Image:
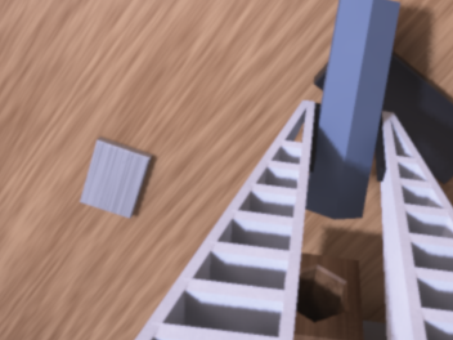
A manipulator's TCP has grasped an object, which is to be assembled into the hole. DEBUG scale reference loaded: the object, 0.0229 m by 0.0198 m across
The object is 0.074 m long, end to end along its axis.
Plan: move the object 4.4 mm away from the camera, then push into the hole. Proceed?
No. That move goes the wrong way. Tilt the object's tail end 19 degrees towards the camera, pivoting on its tip. Shift the object 4.4 mm towards the camera. Then push it straight in.
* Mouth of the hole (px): [316, 291]
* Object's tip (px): [332, 207]
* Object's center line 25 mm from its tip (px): [344, 137]
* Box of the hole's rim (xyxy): [286, 267, 345, 319]
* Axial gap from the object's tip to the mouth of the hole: 34.0 mm
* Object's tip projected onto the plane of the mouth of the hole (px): [317, 282]
